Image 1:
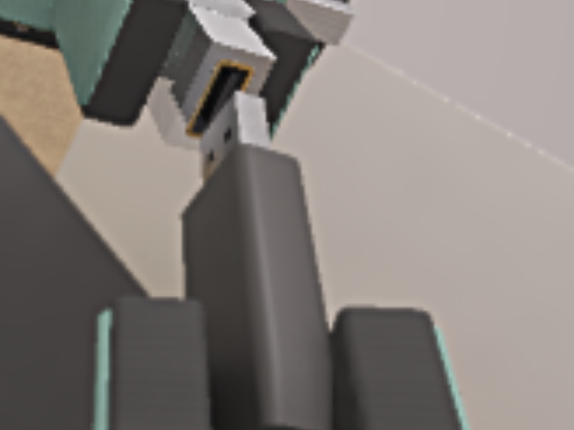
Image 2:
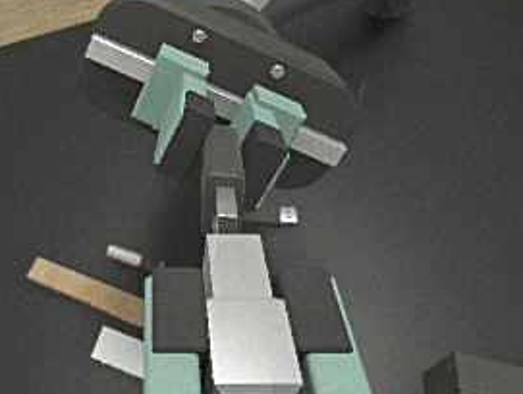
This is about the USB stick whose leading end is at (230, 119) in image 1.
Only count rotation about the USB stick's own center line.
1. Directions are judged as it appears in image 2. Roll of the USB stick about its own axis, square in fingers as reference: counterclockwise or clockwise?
counterclockwise
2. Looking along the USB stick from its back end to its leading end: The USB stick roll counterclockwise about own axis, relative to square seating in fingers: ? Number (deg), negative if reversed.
-21
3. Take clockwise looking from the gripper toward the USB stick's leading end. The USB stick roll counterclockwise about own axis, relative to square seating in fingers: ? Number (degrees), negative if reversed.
-21
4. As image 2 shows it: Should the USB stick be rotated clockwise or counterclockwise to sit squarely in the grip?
clockwise
